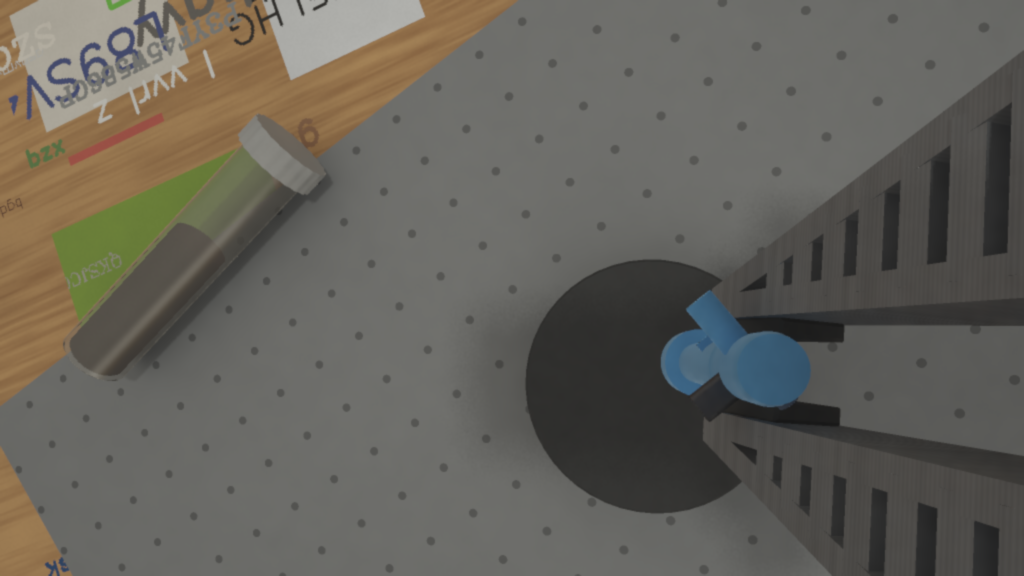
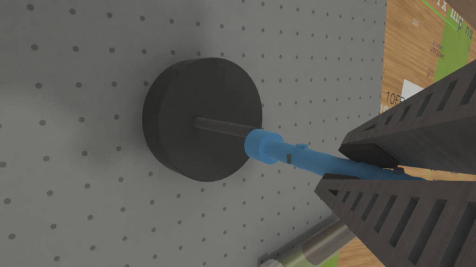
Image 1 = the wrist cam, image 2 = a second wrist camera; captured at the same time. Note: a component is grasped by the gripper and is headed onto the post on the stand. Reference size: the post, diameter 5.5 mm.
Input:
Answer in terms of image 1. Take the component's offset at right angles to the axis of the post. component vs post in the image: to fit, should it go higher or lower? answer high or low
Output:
low
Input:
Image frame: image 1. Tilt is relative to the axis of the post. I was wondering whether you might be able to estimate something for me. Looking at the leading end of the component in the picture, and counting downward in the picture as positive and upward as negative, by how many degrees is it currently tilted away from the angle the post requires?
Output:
+4°
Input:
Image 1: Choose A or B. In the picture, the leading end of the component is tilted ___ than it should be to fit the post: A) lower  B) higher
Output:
A
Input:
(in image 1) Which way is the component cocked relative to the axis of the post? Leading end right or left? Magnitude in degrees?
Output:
left, 4°
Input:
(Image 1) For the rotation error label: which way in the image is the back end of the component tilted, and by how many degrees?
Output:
Right, 4°
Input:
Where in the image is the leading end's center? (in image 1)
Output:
(692, 362)
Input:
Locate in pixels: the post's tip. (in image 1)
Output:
(697, 380)
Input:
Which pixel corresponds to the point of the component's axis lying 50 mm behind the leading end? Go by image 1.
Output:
(734, 366)
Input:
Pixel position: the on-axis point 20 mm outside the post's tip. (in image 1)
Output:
(702, 391)
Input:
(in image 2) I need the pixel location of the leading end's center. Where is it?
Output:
(256, 143)
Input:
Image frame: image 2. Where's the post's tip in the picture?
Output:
(253, 133)
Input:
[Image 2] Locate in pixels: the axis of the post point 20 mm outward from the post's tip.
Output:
(286, 139)
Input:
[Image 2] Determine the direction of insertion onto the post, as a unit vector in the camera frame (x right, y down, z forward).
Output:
[-0.61, -0.13, 0.78]
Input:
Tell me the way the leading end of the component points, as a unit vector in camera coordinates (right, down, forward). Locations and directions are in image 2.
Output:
[-0.53, -0.15, 0.84]
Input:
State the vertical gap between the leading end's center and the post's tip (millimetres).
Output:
4 mm
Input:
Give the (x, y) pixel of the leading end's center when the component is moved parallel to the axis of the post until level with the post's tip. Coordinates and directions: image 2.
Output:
(251, 142)
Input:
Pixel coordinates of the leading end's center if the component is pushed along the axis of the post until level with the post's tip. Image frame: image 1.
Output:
(691, 361)
